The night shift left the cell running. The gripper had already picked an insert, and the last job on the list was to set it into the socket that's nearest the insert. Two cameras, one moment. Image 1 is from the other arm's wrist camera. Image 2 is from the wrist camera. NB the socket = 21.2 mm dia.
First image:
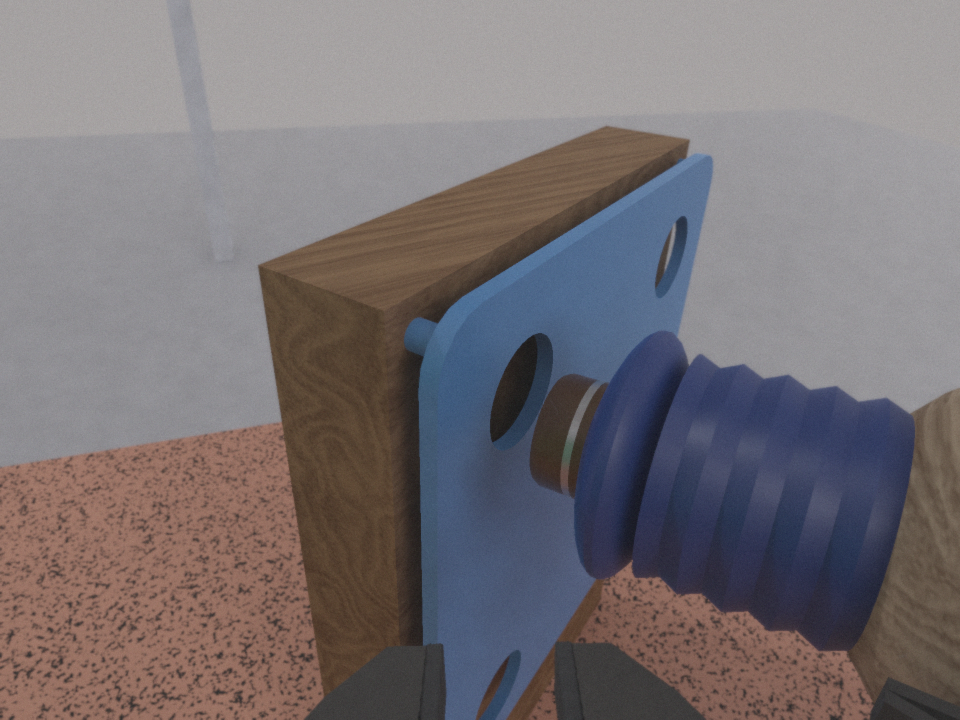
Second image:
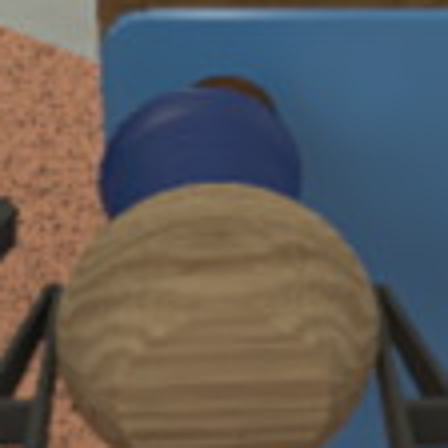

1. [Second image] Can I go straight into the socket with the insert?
Not yet. Swing the insert's rear end 3° left and 3° away from the camera, pivoting on its tip. Shift the insert 5.6 mm right. Then slide it straight in.
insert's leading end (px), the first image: [554, 428]
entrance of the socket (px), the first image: [523, 392]
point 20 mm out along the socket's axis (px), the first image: [633, 435]
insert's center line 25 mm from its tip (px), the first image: [715, 479]
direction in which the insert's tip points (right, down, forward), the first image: [-0.87, -0.24, 0.44]
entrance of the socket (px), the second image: [224, 122]
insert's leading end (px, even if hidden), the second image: [196, 146]
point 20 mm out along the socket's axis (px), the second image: [225, 176]
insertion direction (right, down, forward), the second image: [0.01, -0.59, 0.81]
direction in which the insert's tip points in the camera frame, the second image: [-0.05, -0.54, 0.84]
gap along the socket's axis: 8.9 mm
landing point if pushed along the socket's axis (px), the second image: [197, 123]
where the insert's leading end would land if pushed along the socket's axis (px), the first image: [506, 409]
